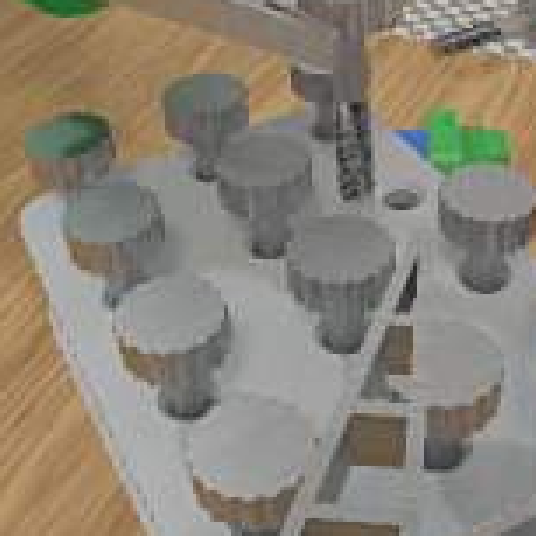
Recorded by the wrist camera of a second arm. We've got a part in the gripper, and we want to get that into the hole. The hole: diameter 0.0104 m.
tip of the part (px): (356, 191)
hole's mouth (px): (400, 194)
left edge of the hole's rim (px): (382, 194)
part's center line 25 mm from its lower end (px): (352, 114)
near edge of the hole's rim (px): (401, 205)
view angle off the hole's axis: 54°
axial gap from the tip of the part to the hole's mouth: 3 mm
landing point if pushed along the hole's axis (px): (356, 199)
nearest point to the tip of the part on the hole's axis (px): (400, 186)

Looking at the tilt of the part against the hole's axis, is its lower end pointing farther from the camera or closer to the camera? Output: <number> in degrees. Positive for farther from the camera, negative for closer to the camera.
2
